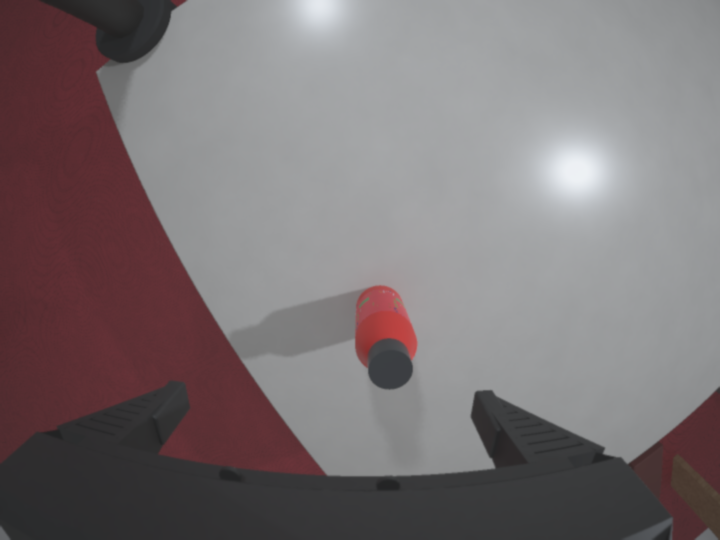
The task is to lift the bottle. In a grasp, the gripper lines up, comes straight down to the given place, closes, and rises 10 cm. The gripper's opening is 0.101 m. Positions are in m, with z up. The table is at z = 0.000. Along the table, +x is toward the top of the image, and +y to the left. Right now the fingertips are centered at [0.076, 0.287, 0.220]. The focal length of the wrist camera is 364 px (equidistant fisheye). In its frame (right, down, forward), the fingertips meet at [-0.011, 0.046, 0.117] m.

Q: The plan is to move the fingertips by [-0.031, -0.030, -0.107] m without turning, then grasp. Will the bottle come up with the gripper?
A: Yes.

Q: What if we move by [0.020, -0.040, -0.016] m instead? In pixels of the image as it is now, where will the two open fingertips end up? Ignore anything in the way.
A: [298, 332] and [558, 330]

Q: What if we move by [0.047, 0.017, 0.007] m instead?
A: [116, 273] and [439, 279]
